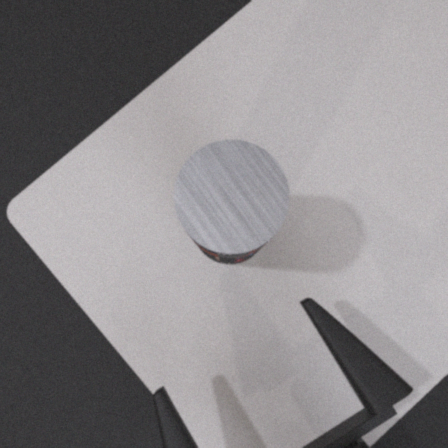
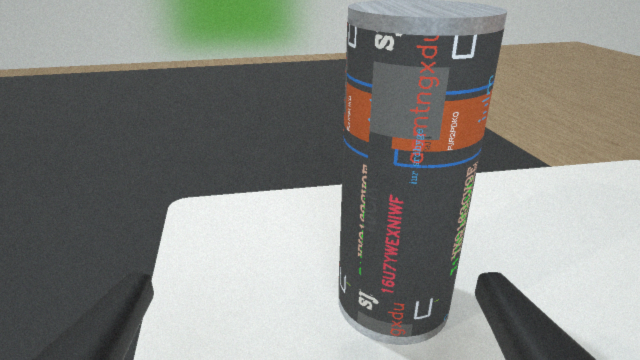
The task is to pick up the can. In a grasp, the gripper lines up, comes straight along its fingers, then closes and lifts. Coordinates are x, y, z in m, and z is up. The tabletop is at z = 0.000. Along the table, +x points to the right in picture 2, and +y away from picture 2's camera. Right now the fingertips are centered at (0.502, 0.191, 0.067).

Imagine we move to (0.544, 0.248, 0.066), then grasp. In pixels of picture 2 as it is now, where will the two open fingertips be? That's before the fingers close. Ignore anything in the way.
(306, 190) and (534, 190)

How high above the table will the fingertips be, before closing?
0.066 m

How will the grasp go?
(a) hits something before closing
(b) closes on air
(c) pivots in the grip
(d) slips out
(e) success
e
